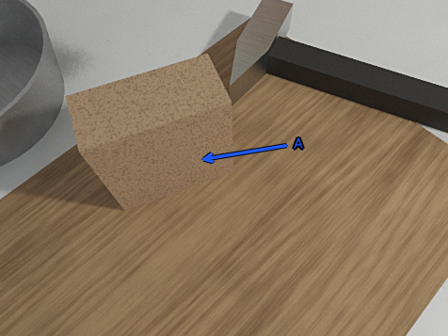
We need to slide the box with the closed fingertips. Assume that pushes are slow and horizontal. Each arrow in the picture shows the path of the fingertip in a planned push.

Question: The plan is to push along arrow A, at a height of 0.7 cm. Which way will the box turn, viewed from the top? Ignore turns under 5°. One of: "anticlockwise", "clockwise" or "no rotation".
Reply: no rotation

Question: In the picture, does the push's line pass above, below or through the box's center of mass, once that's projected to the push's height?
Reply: Through it

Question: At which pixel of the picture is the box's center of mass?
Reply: (162, 139)

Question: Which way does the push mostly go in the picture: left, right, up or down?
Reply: left
